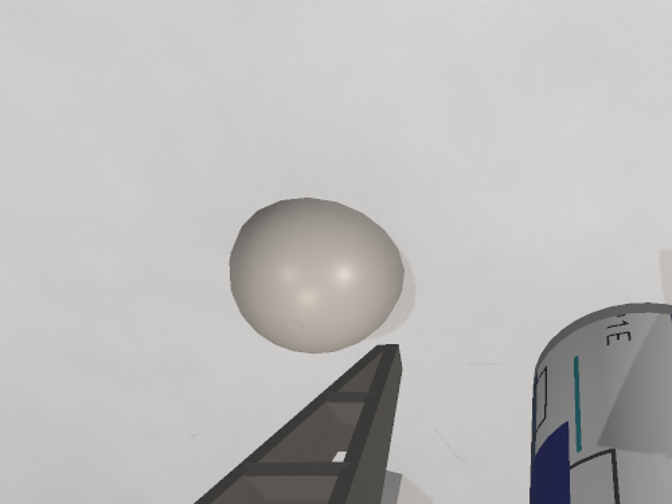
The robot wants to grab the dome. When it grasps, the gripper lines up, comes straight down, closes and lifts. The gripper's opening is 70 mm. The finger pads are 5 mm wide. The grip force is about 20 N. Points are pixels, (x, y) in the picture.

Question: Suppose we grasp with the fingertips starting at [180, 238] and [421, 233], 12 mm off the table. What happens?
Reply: It slips out as the fingers close.
